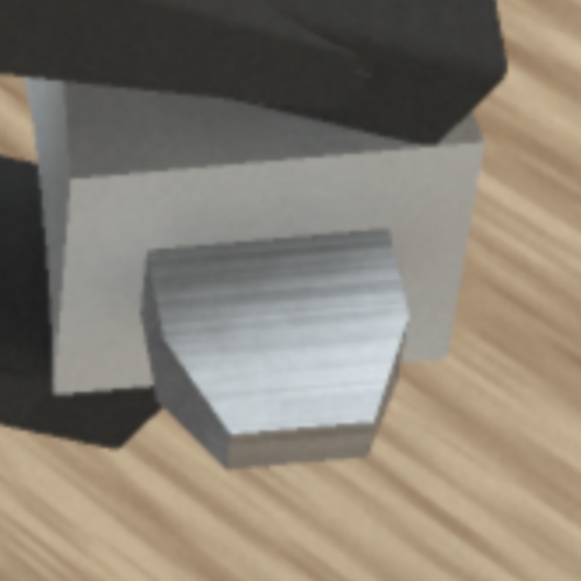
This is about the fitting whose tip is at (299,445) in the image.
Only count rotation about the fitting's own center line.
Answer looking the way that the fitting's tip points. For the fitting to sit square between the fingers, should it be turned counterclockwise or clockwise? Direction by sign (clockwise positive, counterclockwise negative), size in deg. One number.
-27
